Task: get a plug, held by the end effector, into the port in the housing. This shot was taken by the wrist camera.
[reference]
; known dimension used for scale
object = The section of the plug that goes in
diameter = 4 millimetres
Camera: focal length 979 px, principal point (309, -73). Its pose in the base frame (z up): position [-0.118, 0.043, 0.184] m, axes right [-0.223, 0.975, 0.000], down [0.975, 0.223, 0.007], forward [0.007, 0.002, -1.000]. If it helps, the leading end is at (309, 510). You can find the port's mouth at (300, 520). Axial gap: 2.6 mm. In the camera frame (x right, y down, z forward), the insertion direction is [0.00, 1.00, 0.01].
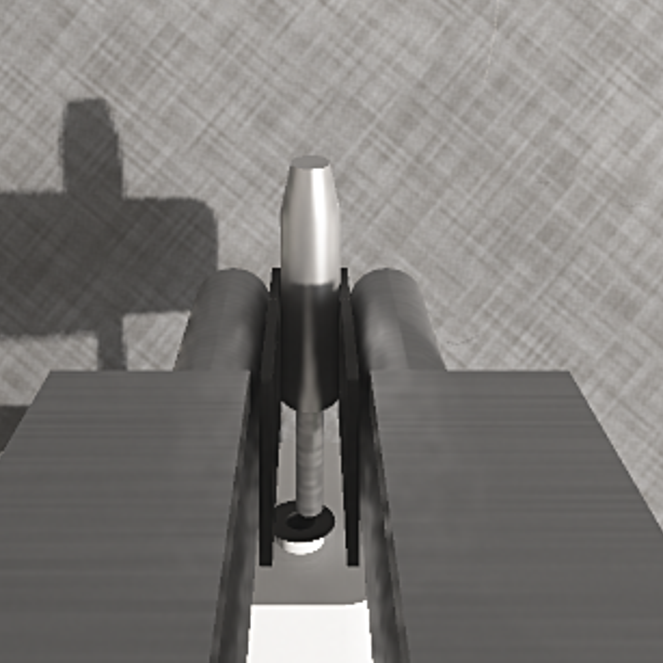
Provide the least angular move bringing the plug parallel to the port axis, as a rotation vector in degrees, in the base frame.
[2, -7, 0]
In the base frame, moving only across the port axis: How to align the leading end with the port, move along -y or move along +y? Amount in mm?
-y, 1 mm
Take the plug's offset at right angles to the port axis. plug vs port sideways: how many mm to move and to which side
1 mm, left
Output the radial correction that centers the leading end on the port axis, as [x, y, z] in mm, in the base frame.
[0.3, -1.2, -1.7]
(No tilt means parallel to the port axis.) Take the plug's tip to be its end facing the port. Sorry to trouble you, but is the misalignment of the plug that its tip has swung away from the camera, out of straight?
Yes
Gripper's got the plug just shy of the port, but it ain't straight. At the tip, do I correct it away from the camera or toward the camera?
Toward
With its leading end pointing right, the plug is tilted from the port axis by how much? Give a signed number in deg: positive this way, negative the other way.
-0.1
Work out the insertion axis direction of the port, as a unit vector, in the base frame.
[0.97, 0.22, 0.00]
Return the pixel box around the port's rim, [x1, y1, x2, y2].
[285, 511, 315, 530]
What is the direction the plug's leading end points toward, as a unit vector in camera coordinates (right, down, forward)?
[0.00, 0.99, 0.13]
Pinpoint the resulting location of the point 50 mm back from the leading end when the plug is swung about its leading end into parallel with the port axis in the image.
(309, 164)
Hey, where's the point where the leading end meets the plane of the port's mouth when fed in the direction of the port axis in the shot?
(309, 528)
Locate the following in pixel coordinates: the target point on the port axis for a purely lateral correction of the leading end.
(300, 503)
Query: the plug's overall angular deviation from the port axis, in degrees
7.0°
